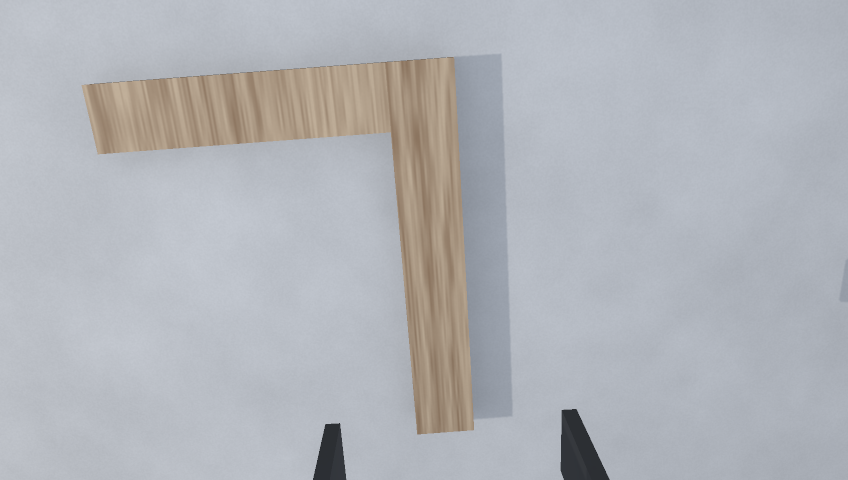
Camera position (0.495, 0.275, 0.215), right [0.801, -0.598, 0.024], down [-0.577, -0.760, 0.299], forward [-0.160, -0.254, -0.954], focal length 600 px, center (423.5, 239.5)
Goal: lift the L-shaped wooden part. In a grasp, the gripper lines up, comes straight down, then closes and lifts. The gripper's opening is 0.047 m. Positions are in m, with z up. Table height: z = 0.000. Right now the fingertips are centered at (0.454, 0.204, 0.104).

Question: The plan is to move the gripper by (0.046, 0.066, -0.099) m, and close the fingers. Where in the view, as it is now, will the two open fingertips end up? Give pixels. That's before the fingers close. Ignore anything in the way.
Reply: (356, 59) and (497, 51)

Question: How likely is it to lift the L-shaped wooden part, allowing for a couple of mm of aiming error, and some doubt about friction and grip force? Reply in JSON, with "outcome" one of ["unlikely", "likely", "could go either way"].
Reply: {"outcome": "unlikely"}

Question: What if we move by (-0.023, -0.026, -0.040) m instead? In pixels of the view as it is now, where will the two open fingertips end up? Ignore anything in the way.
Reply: (352, 463) and (510, 454)

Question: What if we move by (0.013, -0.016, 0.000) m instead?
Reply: (437, 470) and (650, 457)

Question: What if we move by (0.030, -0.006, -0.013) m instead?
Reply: (468, 366) and (670, 354)
